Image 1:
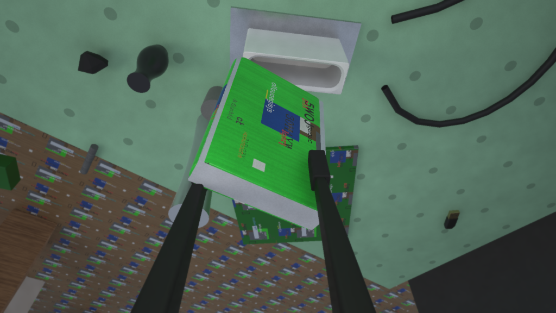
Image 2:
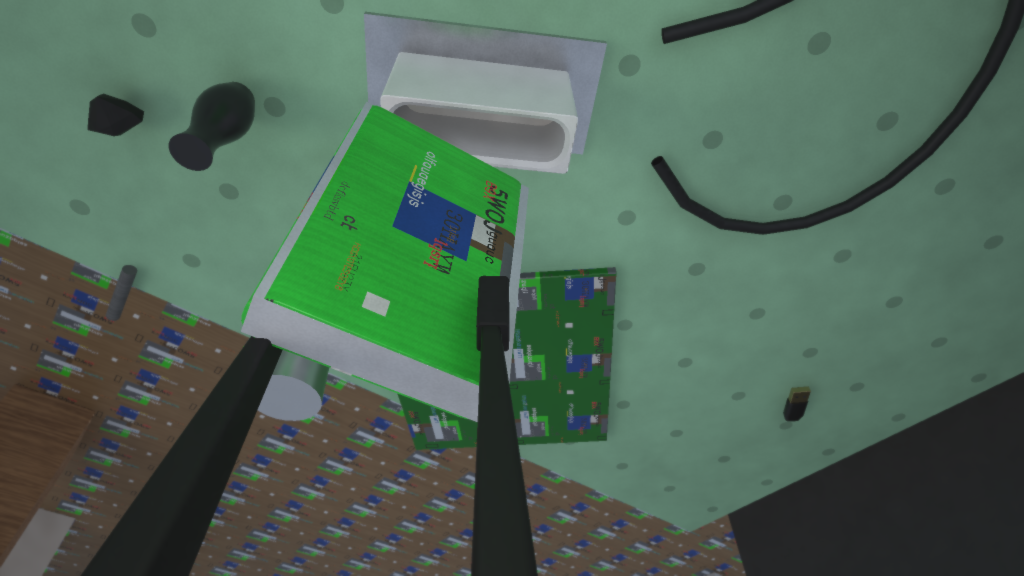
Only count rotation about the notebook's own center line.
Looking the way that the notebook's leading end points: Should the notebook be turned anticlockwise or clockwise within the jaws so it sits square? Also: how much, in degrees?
Anticlockwise, 28°
